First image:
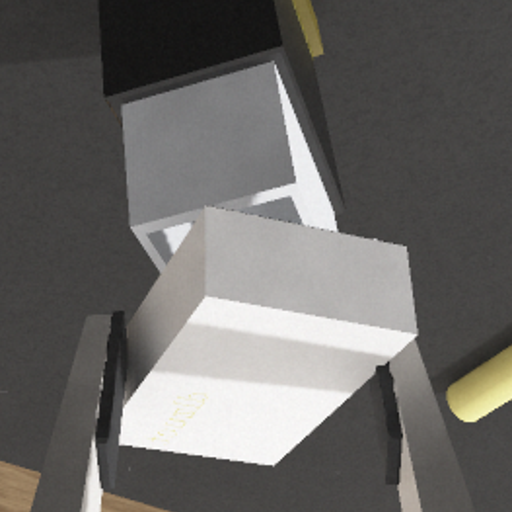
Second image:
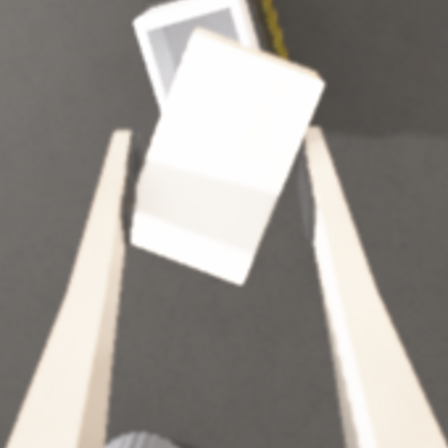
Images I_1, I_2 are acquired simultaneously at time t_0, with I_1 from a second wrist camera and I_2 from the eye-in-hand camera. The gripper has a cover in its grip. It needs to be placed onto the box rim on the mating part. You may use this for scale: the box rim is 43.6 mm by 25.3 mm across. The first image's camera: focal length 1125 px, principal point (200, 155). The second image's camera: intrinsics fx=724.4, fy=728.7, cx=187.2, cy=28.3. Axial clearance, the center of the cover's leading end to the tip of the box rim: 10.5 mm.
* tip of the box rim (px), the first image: (252, 279)
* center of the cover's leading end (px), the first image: (242, 307)
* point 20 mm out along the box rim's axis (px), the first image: (269, 394)
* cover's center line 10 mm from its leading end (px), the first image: (243, 370)
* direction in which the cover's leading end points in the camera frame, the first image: [0.00, -0.80, 0.60]
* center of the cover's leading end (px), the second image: (218, 144)
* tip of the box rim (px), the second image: (209, 92)
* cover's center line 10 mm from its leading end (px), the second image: (218, 156)
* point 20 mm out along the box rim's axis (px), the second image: (200, 114)
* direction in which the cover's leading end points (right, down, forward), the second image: [0.03, -0.12, 0.99]
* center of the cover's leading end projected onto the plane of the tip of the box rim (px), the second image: (221, 130)
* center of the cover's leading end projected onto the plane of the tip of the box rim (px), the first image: (233, 247)
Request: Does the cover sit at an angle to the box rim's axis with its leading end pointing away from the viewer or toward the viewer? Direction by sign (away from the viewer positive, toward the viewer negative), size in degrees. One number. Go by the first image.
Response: -1
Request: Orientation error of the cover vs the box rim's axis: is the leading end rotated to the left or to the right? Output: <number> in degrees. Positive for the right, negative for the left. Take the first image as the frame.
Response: 6
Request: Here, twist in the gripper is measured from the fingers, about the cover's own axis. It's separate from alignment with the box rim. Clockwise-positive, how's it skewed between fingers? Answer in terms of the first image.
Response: +22°
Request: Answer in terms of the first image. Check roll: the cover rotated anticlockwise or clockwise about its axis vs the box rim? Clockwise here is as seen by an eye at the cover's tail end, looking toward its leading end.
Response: clockwise
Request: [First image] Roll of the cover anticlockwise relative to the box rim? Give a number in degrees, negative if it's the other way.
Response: -38
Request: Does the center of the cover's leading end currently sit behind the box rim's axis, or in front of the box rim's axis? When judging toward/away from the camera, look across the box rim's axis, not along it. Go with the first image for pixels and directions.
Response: in front
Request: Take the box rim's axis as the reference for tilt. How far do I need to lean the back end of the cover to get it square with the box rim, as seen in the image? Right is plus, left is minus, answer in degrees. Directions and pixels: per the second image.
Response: -5°
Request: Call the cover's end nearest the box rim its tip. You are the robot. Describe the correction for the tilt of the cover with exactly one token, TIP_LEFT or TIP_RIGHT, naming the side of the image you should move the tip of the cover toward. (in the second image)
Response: TIP_RIGHT
